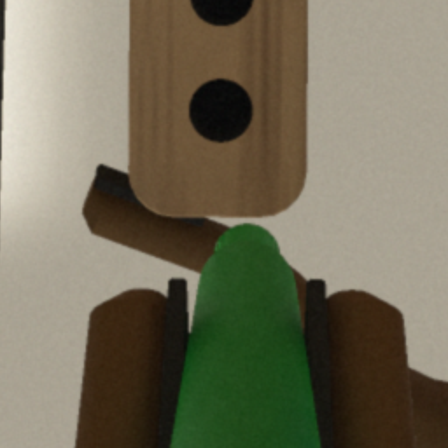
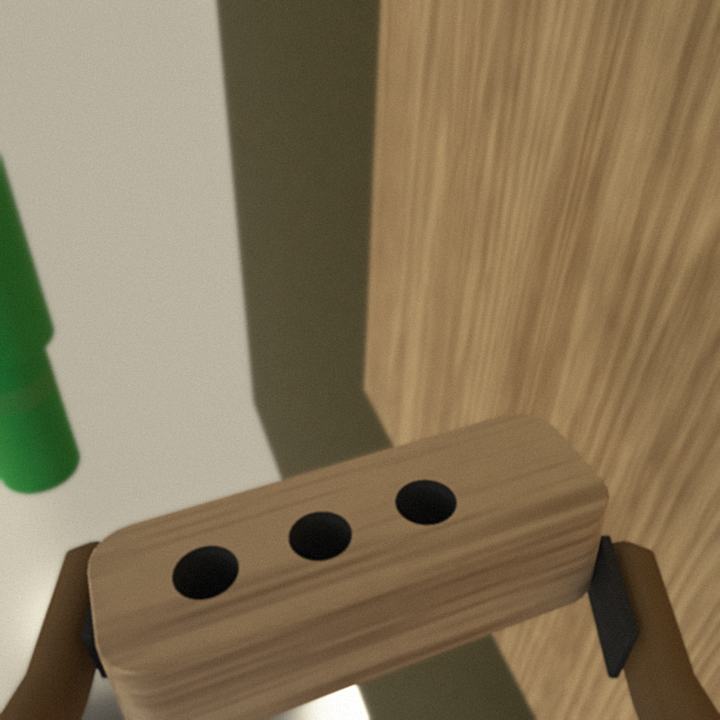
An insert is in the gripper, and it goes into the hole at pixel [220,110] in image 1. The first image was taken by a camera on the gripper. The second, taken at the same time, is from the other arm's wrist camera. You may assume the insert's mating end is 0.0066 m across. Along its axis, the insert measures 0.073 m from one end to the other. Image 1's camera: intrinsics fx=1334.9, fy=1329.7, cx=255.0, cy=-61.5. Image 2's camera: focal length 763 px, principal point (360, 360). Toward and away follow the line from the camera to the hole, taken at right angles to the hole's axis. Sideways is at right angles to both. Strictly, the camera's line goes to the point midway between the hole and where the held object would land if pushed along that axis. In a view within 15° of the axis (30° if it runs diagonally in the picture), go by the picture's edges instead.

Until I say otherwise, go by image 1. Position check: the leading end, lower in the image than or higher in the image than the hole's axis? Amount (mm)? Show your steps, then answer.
Leading end at (247, 255), hole at (220, 110)
Gap along the axis ≈ 23.8 mm
Pushed straight in, it lands at (250, 207)
Its miss has a component of 96.8 px toward the bottom of the picture
Scale that way ≈ 8.5 px/mm
Offset = 96.8 / 8.5 = 11.4 mm
Final answer: 11.4 mm lower
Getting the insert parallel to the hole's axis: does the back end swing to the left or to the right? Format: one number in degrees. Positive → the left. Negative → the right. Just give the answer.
1
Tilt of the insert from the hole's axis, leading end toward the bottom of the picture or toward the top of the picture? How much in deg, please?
1° down
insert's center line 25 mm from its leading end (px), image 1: (246, 324)
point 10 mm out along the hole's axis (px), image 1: (217, 122)
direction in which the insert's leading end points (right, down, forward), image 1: [0.00, 0.02, 1.00]
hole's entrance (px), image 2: (205, 571)
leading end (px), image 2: (42, 467)
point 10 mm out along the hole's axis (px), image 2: (190, 510)
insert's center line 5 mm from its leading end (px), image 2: (26, 424)
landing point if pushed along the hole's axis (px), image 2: (106, 630)
